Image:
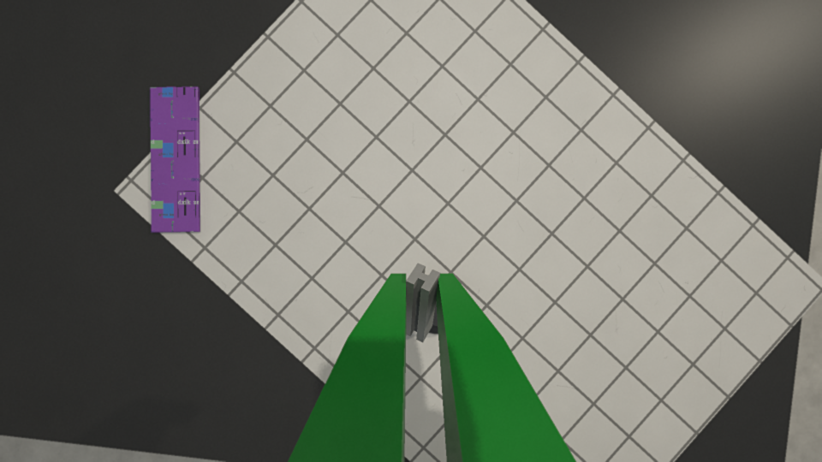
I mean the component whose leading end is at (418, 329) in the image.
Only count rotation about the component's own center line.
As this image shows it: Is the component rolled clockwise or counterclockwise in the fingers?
clockwise

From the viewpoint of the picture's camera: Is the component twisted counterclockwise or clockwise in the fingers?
clockwise
